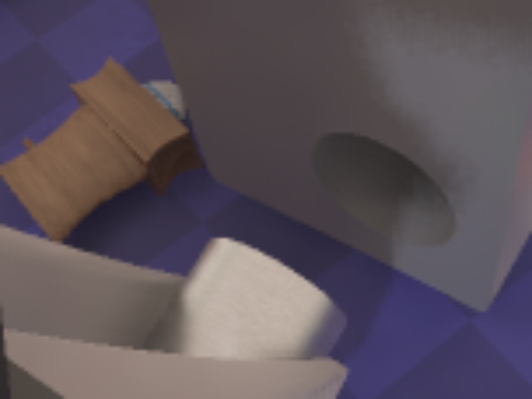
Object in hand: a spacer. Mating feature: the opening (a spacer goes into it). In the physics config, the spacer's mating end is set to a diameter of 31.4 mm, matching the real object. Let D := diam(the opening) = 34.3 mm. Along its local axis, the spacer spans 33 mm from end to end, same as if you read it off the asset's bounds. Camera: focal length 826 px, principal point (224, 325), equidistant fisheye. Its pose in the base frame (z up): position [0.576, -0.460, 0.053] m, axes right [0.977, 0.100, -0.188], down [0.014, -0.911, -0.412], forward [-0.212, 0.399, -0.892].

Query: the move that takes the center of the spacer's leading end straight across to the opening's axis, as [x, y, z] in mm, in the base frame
[6.7, -3.7, 0.9]
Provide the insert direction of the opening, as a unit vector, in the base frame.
[0.49, 0.87, 0.00]
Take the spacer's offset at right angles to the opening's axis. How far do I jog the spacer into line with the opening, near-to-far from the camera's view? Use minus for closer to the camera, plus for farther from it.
-3.5 mm
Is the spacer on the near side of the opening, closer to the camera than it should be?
No
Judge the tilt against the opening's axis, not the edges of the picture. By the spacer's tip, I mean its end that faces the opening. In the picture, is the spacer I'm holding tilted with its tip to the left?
Yes
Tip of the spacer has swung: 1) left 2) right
1
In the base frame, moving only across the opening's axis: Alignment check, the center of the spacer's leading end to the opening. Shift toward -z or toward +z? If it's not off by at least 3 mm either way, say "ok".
ok
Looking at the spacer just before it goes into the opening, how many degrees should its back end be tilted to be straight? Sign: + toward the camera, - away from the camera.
+7°
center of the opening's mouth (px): (381, 192)
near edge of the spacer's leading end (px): (287, 267)
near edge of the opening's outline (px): (407, 158)
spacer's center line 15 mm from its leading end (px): (237, 347)
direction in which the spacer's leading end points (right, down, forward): [0.53, -0.84, 0.13]
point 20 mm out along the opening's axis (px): (331, 267)
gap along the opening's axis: 27.6 mm
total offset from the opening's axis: 7.7 mm
